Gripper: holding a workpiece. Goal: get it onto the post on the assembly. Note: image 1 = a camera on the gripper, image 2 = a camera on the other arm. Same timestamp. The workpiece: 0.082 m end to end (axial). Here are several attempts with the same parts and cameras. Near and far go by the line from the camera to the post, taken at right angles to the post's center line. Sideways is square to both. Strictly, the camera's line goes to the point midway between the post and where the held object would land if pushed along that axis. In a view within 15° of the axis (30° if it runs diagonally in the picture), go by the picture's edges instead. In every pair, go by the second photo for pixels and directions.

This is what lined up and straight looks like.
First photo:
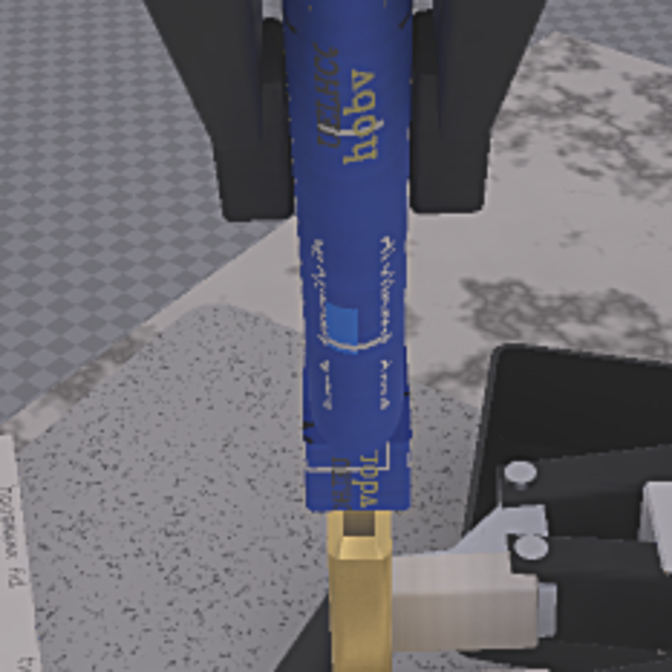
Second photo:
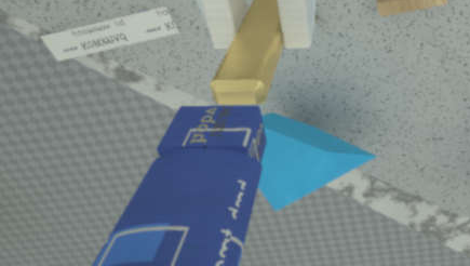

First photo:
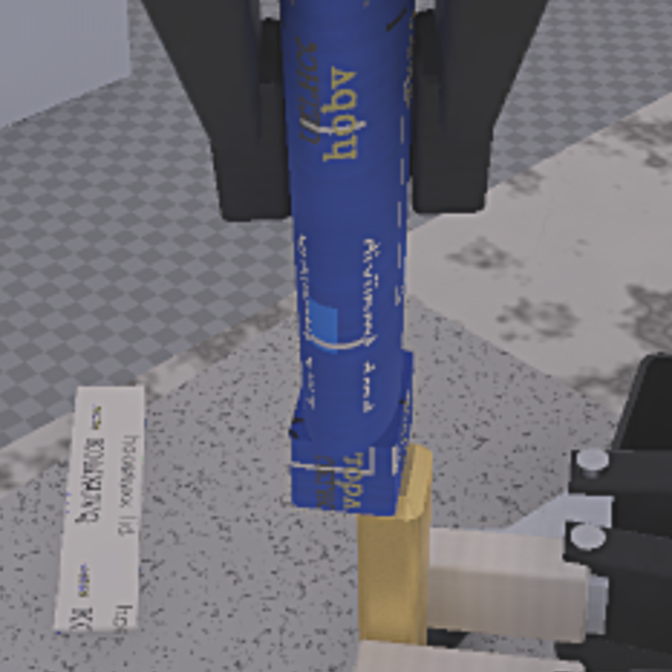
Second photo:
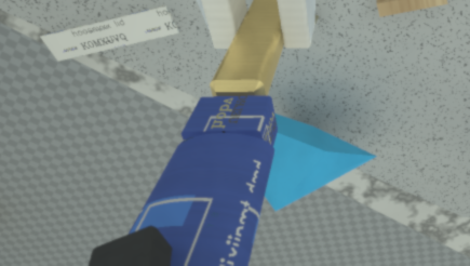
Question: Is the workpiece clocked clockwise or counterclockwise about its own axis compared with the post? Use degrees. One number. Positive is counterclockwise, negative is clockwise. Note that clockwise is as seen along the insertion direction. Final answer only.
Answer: 1
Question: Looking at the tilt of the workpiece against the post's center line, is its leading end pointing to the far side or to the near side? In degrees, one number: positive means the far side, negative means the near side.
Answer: 0
